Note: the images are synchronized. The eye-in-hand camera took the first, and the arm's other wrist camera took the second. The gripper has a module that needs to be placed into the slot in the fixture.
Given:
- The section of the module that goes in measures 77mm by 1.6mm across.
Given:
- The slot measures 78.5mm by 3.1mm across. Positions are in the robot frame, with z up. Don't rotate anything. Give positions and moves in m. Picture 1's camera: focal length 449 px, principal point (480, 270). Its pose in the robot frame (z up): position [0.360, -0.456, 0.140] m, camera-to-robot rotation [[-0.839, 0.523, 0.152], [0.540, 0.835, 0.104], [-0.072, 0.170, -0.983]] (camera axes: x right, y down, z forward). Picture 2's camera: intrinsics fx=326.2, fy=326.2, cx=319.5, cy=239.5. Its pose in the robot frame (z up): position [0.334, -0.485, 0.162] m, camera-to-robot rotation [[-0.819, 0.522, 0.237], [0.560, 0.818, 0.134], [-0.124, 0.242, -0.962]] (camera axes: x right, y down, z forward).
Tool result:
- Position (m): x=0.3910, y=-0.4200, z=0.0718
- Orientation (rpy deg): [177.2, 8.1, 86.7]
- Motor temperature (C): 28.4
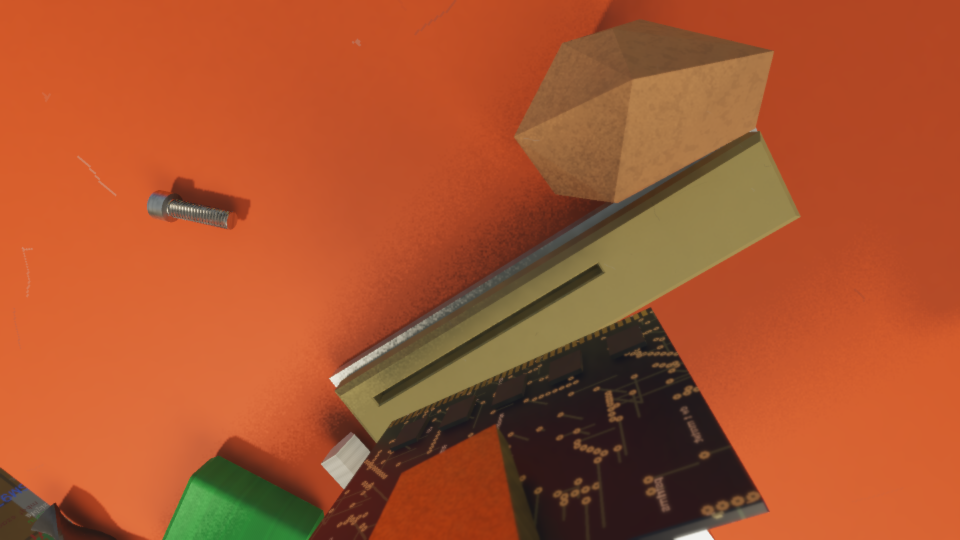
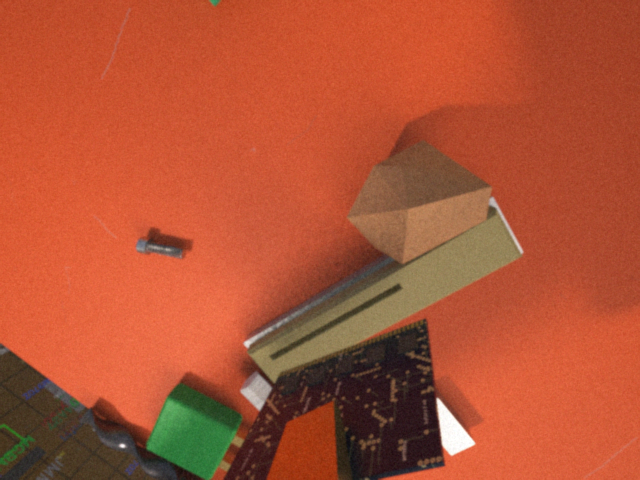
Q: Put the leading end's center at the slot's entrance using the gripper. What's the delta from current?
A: x=0.0048, y=-0.0081, z=-0.0145

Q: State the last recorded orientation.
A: [177.2, 8.1, 86.7]

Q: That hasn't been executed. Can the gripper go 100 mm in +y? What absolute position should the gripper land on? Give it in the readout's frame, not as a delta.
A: x=0.3910, y=-0.3200, z=0.0718
